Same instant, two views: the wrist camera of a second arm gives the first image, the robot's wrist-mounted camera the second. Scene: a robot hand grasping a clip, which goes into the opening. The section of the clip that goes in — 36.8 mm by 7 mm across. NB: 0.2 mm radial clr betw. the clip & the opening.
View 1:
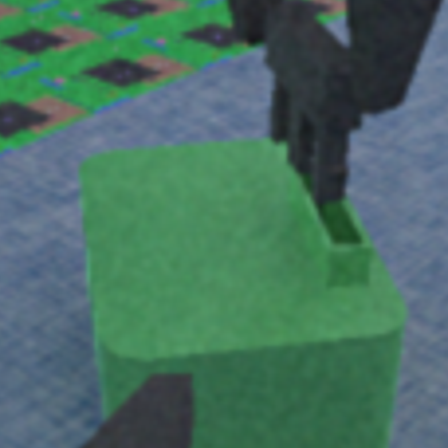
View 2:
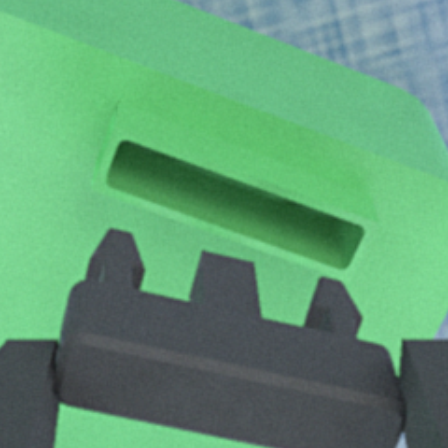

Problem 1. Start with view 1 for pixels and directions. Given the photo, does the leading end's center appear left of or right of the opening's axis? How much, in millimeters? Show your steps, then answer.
Leading end at (305, 167), opening at (329, 205)
Gap along the axis ≈ 10.6 mm
Pushed straight in, it lands at (303, 206)
Its miss has a component of 25.4 px left
Scale that way ≈ 4.19 px/mm
Offset = 25.4 / 4.19 = 6.1 mm
Answer: left, 6.1 mm
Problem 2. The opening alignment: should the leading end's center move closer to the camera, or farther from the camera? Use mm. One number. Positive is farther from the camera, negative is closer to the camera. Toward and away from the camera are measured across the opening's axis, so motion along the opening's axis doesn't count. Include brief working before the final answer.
View 1: leading end at (305, 167), opening at (329, 205)
View 2: leading end at (221, 276), opening at (236, 206)
Let g be the gap along the axis, d the offset away from view 1's camera, and s the offset to the right in view 1
s ≈ -6.1 mm
In view 1 it looks 8.3 mm out along the axis: 0.87 g + 0.49 d + 0.01 s = 8.3
In view 2 it looks 9.2 mm out along the axis: 0.39 g - 0.62 d - 0.68 s = 9.2
Solving: g = 10.5 mm, d = -1.6 mm
Answer: 1.6
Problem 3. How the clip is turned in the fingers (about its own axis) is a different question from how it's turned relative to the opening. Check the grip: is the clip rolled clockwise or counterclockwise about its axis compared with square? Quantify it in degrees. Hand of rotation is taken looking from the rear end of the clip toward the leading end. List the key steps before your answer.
Across its leading end, its midline runs from (291, 169) to (319, 166)
Square in the fingers, that would run from (293, 171) to (317, 164)
So it's rolled about 15° clockwise
Answer: clockwise, 15 degrees
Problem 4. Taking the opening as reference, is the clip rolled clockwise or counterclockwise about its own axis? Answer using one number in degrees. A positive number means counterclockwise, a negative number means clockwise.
7
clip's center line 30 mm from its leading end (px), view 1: (313, 49)
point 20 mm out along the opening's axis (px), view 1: (334, 130)
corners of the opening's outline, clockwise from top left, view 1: (296, 170), (325, 168), (365, 244), (333, 246)
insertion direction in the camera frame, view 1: [-0.05, 0.75, 0.66]
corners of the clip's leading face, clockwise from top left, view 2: (107, 226), (345, 281), (329, 324), (96, 272)
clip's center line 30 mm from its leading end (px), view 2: (231, 390)
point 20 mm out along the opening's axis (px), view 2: (241, 267)
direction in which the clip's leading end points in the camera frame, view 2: [-0.02, -0.52, 0.86]
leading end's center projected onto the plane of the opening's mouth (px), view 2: (219, 244)
